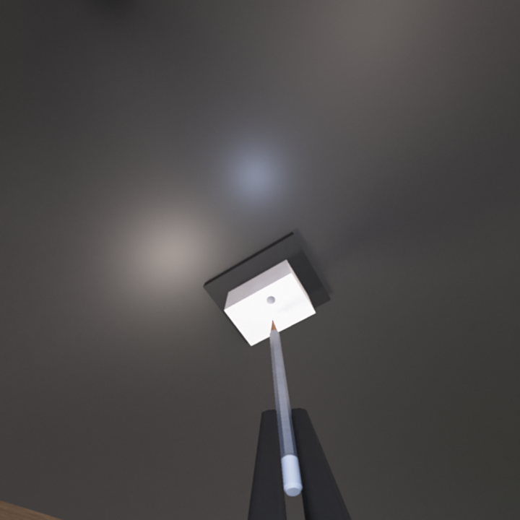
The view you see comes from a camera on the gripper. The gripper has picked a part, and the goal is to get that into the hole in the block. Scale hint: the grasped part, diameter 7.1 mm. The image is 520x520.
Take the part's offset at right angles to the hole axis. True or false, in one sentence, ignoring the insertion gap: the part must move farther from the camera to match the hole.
False, it must not move farther from the camera.
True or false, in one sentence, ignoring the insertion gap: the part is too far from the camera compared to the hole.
True, it is too far from the camera.
